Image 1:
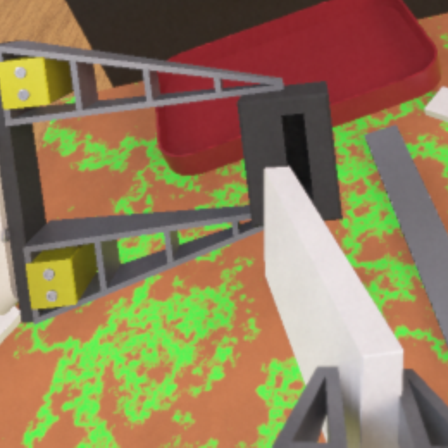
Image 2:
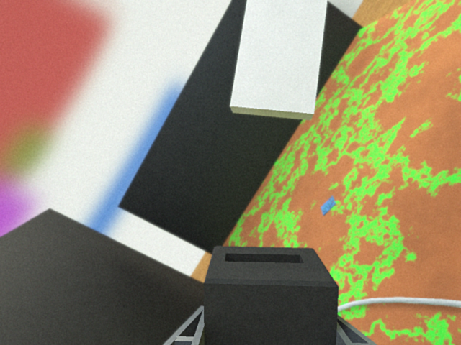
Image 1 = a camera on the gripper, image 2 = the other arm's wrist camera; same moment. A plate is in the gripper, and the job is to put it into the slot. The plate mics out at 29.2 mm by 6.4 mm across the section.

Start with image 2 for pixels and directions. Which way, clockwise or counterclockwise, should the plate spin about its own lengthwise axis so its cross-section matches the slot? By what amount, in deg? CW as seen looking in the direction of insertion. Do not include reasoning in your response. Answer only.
counterclockwise, 6°

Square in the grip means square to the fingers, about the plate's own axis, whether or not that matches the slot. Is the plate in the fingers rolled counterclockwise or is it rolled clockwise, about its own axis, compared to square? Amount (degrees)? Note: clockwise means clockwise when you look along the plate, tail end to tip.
clockwise, 1°

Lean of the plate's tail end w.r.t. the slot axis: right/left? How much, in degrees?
right, 7°

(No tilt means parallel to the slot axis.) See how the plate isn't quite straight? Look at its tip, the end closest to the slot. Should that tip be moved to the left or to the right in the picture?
Right

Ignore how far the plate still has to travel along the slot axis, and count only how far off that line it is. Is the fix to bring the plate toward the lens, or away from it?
Away from the lens, 4.4 mm.

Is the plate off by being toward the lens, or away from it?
Toward the lens, 4.4 mm.

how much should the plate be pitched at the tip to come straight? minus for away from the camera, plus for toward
-15°

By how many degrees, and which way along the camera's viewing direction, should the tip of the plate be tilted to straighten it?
15° away from the camera
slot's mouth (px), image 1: [297, 158]
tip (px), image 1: [276, 220]
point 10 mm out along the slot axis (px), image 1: [296, 165]
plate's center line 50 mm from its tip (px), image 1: [333, 341]
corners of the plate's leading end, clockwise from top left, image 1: [264, 168], [289, 166], [288, 271], [264, 273]
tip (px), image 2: [270, 113]
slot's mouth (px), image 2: [263, 258]
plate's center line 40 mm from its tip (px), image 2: [284, 13]
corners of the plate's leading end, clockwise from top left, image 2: [230, 106], [313, 114], [311, 120], [232, 112]
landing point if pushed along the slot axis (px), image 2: [268, 263]
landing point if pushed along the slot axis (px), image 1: [284, 163]

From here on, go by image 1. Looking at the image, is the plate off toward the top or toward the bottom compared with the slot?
It's off toward the bottom of the image.

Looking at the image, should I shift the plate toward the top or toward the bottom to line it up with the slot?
Shift it toward the top of the image.
